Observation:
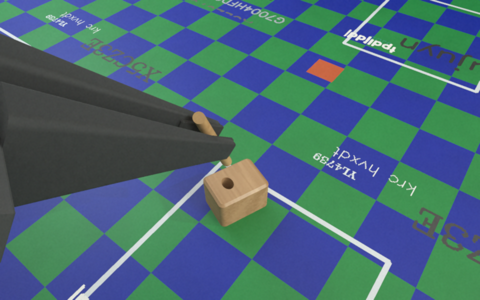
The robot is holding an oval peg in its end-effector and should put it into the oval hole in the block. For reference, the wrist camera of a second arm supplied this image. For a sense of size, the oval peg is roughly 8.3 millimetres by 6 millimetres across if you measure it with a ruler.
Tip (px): (226, 160)
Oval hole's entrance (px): (227, 183)
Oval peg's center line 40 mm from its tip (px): (199, 119)
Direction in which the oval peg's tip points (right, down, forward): [0.28, 0.51, 0.81]
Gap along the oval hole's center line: 22.7 mm
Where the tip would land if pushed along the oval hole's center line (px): (227, 184)
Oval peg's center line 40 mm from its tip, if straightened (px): (223, 107)
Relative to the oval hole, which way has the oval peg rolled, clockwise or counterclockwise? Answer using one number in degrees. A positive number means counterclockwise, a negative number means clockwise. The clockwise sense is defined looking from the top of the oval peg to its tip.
0
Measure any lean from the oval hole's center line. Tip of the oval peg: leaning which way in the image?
Right
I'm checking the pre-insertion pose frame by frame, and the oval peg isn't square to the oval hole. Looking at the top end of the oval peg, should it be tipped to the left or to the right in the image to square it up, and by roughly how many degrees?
To the right, about 16°
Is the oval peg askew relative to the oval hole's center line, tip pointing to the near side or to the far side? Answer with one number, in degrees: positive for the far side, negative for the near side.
7
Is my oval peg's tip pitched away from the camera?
Yes.
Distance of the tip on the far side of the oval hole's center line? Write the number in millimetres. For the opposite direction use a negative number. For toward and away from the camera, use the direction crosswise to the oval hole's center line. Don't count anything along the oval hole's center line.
-0.8
